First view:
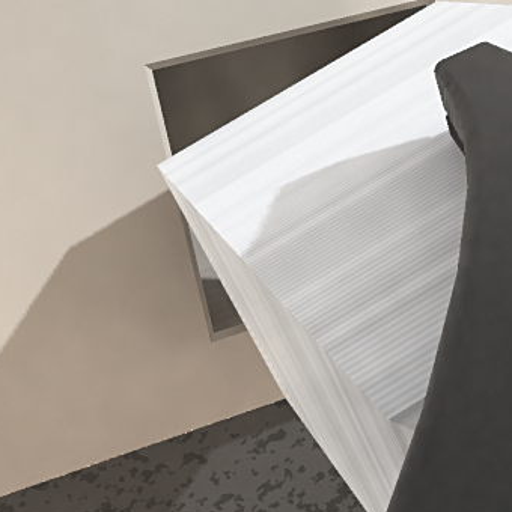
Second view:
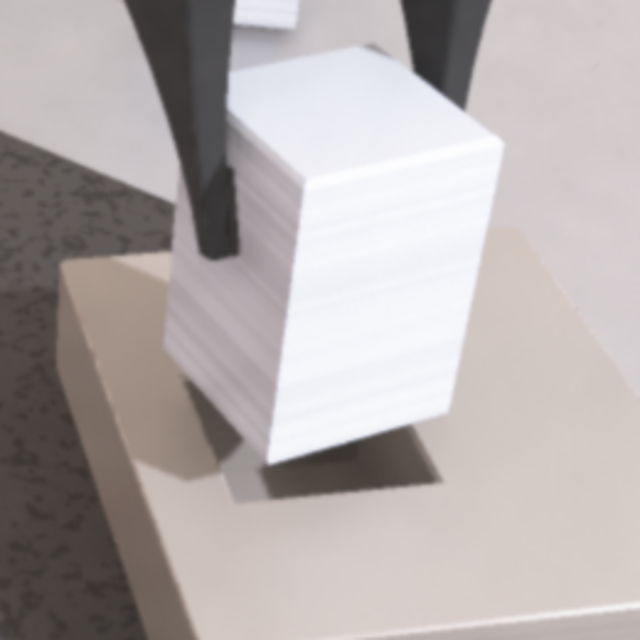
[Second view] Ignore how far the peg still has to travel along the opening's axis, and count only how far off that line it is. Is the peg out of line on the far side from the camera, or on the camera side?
On the camera side, 1 mm.

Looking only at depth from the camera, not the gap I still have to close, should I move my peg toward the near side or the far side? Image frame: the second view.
Toward the far side.

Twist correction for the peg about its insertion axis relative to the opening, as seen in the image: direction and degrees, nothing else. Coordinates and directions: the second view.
clockwise 15°

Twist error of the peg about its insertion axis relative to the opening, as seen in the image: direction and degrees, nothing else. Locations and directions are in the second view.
counterclockwise 15°

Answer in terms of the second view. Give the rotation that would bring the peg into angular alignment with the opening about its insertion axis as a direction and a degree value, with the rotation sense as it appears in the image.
clockwise 15 deg

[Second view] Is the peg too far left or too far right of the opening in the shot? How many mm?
Left, 2 mm

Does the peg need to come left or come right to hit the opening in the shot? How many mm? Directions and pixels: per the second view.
Right, 2 mm

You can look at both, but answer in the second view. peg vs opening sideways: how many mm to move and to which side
2 mm, right
